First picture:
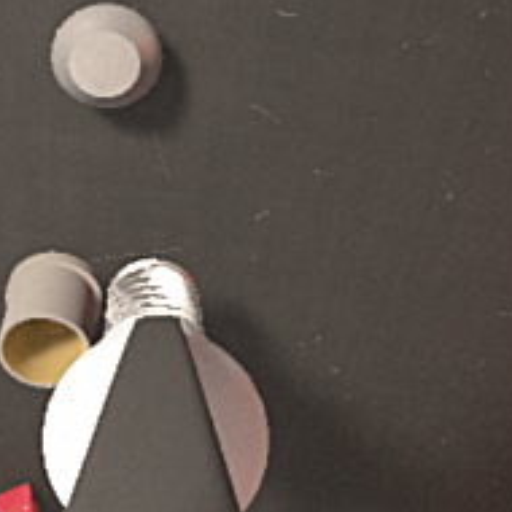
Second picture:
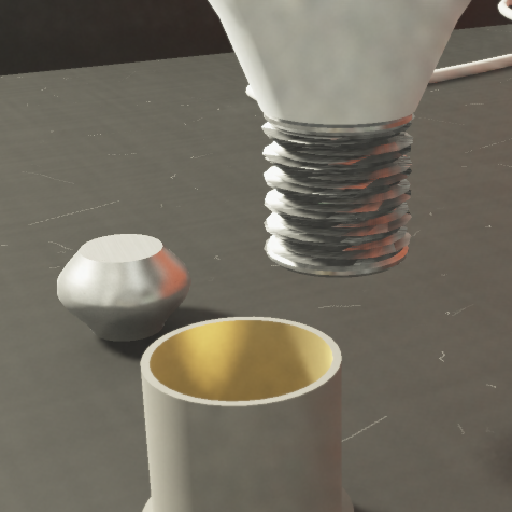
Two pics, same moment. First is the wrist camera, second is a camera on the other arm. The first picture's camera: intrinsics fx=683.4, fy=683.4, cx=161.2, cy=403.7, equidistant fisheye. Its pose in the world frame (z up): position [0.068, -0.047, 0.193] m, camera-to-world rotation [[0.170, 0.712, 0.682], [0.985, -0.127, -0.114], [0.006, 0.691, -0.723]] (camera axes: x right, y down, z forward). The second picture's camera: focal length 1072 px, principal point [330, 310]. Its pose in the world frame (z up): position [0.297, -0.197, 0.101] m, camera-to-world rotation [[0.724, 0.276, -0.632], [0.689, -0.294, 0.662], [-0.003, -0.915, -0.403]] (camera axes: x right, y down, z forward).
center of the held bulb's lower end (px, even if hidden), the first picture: [153, 296]
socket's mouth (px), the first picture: [43, 352]
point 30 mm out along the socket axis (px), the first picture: [30, 421]
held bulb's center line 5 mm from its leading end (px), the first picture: [153, 306]
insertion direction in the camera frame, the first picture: [-0.01, -0.69, 0.72]
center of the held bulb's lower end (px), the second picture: [337, 253]
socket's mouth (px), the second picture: [241, 357]
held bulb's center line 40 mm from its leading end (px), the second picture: [338, 20]
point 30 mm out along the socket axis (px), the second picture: [233, 156]
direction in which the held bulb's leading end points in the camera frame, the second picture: [0.00, 0.92, 0.39]
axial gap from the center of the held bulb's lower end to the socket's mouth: 0.0018 m
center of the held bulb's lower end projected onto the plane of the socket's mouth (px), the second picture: [337, 263]
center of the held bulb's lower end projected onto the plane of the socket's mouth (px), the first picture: [153, 292]
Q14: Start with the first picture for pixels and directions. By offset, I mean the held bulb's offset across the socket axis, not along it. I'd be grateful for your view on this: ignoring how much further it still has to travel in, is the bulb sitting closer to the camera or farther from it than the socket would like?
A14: closer
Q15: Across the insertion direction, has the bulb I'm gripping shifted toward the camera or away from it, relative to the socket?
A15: It has shifted toward the camera.
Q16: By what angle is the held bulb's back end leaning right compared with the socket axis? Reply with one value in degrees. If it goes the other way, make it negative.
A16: 0.8
